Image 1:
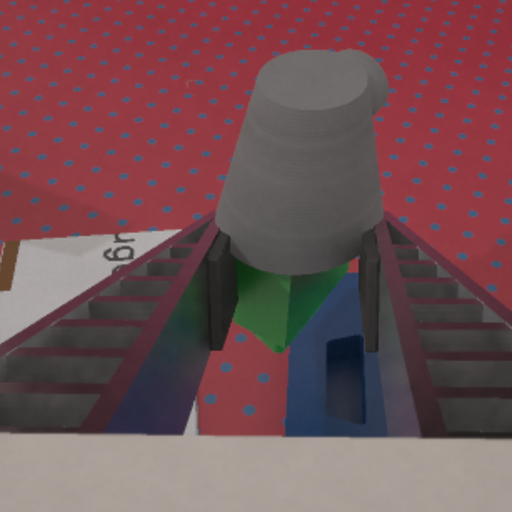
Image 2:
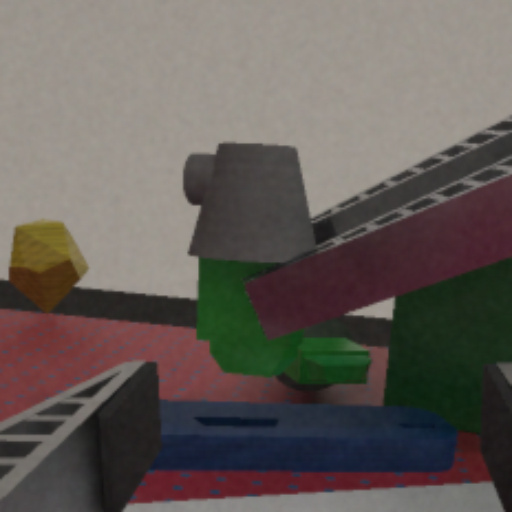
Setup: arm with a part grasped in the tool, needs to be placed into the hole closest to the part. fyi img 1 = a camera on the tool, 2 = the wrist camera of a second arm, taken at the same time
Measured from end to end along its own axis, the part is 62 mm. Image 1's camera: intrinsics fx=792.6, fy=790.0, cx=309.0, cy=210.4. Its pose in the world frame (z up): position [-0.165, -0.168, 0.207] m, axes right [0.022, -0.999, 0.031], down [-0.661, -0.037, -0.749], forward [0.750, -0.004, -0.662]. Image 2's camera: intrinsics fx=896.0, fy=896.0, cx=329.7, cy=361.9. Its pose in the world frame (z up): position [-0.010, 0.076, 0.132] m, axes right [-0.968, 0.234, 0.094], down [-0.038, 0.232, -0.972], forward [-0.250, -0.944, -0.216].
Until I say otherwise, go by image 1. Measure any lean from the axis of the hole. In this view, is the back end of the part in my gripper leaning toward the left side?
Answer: No
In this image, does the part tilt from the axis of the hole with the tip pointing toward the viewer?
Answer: Yes
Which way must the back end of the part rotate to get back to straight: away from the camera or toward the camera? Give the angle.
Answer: Toward the camera, 2°
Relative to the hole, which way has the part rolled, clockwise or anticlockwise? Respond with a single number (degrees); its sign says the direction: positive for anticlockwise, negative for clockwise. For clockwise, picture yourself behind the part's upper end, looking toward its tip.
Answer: -29
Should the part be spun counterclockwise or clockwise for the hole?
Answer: Counterclockwise
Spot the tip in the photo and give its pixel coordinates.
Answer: [290, 324]
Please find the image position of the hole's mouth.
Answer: [345, 376]
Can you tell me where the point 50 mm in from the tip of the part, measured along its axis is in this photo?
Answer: [307, 136]
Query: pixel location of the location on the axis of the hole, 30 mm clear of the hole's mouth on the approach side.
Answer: [353, 290]
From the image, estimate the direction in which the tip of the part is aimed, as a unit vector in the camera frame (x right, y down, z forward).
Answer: [-0.08, 0.77, 0.64]
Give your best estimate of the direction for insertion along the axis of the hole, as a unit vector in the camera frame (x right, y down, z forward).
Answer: [-0.03, 0.75, 0.66]
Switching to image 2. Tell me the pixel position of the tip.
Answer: [249, 373]
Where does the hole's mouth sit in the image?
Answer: [238, 422]
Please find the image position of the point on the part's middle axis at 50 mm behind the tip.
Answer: [256, 191]
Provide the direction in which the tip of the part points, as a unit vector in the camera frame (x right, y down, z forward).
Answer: [-0.05, 0.98, 0.18]
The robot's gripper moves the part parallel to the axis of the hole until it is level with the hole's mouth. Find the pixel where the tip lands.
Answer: [244, 435]
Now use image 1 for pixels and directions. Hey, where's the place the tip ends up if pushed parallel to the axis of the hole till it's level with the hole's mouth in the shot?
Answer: [289, 374]
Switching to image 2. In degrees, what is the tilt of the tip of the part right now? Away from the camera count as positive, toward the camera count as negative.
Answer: -2°
